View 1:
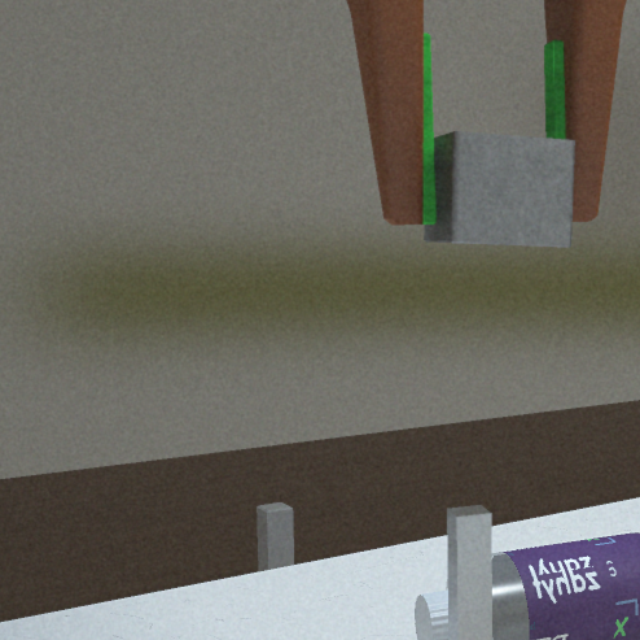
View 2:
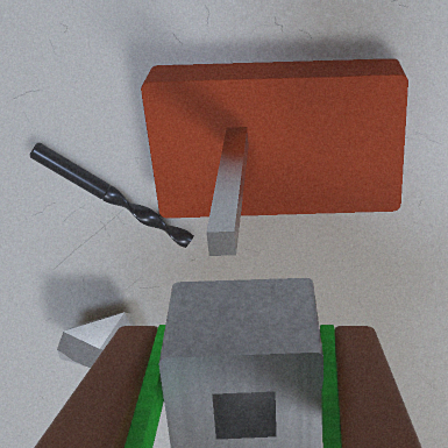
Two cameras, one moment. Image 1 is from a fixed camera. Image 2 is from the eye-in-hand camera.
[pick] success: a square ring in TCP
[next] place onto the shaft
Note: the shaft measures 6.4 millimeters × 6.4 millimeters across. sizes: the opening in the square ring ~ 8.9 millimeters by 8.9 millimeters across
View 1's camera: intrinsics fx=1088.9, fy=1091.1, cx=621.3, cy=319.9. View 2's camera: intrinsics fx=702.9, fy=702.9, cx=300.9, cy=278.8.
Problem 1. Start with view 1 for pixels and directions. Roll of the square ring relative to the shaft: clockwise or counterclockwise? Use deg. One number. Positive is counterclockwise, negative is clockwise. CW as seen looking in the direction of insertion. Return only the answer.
-1

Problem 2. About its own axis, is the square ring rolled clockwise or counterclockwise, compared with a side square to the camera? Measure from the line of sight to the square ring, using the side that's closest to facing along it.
Counterclockwise

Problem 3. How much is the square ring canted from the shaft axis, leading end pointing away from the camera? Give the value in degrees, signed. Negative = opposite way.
-1

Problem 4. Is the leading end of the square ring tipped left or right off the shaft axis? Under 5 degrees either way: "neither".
neither

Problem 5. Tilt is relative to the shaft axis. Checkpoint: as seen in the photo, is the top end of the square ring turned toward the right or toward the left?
right

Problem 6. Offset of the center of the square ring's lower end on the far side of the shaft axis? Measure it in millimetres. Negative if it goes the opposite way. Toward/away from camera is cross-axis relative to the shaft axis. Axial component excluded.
+11.5
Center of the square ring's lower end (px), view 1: [495, 244]
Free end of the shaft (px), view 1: [469, 510]
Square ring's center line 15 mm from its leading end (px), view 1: [498, 163]
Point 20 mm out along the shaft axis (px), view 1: [467, 400]
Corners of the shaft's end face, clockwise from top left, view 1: [446, 508], [480, 504], [491, 513], [456, 516]
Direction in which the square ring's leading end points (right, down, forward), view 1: [-0.04, 1.00, 0.07]
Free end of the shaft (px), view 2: [221, 243]
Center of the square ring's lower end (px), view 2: [245, 335]
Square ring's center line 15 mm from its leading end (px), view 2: [245, 395]
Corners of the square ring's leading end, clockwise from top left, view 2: [171, 281], [313, 276], [312, 383], [184, 388]
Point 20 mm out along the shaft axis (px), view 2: [214, 291]
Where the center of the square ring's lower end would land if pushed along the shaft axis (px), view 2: [255, 206]
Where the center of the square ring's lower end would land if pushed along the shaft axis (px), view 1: [497, 494]

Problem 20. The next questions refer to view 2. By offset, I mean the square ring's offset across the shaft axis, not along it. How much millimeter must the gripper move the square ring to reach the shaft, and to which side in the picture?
6.7 mm to the left

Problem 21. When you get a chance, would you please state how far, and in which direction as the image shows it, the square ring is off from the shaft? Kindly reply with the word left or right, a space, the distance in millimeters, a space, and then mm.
right 6.7 mm
